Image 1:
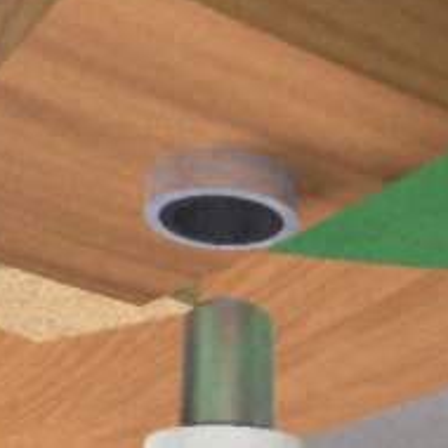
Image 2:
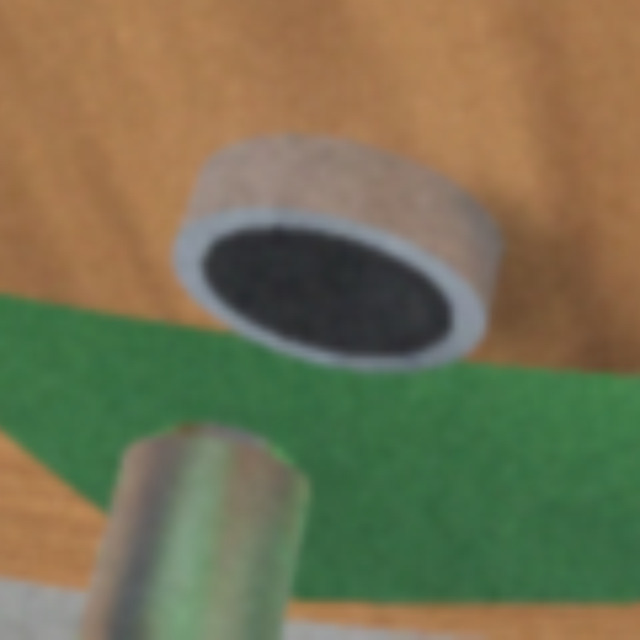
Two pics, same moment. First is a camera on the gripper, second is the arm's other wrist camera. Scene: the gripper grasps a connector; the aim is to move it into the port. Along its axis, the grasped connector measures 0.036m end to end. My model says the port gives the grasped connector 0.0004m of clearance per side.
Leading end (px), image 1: (227, 309)
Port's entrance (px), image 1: (221, 221)
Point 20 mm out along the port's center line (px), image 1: (209, 425)
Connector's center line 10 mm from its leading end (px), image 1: (226, 406)
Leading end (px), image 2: (222, 454)
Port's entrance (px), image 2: (326, 295)
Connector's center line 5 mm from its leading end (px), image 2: (200, 548)
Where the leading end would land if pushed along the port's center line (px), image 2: (265, 322)
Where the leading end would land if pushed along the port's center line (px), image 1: (231, 242)
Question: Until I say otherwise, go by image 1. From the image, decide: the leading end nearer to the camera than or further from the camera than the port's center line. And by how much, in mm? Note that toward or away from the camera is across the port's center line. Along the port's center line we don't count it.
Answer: Further, 5.0 mm
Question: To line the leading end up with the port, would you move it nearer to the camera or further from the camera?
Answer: Nearer
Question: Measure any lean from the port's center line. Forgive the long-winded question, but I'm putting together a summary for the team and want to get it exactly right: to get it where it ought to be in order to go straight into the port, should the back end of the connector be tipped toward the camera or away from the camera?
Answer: Away
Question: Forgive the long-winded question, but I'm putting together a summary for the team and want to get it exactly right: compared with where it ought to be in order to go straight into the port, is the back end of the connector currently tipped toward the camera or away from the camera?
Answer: Toward
